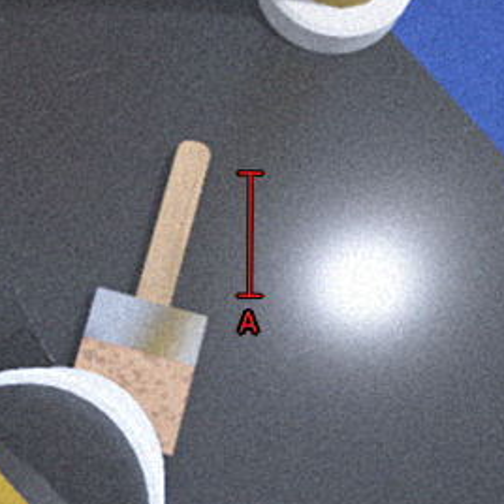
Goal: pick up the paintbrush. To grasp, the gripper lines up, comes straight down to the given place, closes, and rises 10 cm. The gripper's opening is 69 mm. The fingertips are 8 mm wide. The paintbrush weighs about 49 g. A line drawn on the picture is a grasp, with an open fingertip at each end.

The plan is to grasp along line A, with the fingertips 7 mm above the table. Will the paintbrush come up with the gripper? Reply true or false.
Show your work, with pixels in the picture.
Open fingertips: [249, 295] and [250, 173]
Way in: clear.
Between the pads: nothing. They close 21 mm to the side of it.
Answer: false
